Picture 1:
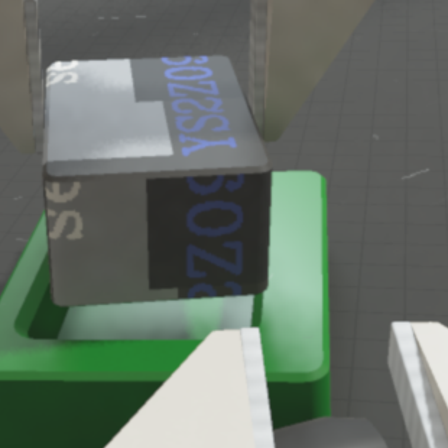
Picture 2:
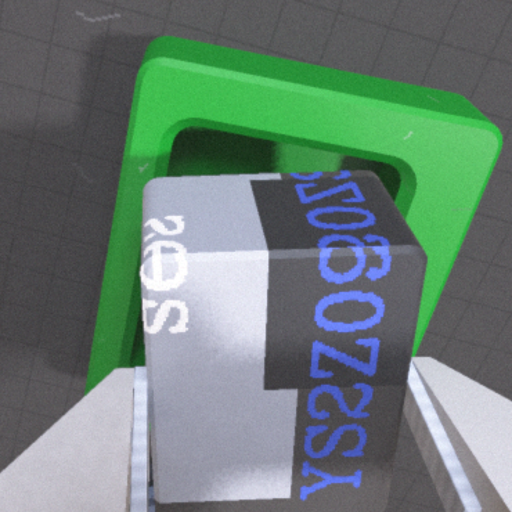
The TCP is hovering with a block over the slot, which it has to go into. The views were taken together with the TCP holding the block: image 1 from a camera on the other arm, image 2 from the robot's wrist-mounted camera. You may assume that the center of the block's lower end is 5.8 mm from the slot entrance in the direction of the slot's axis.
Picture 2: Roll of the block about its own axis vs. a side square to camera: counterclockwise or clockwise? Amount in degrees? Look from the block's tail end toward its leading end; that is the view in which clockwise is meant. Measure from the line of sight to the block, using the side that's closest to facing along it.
11° clockwise

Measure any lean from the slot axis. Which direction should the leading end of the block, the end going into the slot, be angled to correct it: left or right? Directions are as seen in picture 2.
right

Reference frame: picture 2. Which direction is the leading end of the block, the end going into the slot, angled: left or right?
left

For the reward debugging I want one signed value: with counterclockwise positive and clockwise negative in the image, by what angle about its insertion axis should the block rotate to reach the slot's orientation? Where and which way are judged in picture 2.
-12°

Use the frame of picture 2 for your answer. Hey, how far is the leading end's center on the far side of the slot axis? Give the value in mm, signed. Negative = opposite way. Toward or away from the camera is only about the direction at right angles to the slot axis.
0.5

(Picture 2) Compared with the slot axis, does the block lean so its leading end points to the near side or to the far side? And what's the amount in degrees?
3° to the near side

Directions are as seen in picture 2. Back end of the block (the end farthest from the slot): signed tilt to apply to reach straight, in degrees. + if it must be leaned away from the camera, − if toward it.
-3°
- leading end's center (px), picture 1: [151, 227]
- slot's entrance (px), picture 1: [154, 254]
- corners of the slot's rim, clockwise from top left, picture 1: [83, 193], [262, 190], [248, 332], [20, 332]
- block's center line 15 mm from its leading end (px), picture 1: [149, 153]
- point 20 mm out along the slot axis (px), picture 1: [144, 155]
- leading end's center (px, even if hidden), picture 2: [256, 306]
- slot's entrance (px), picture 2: [255, 286]
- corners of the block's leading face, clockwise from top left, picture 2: [147, 180], [374, 172], [346, 410], [159, 417]
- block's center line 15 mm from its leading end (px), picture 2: [269, 365]
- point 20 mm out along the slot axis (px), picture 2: [263, 355]
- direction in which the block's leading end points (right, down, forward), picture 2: [-0.03, -0.50, 0.87]
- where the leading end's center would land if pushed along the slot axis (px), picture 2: [255, 288]
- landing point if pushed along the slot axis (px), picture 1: [154, 255]

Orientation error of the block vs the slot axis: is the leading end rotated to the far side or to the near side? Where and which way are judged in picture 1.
far side

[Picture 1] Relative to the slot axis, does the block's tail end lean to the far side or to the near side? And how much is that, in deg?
2° to the near side
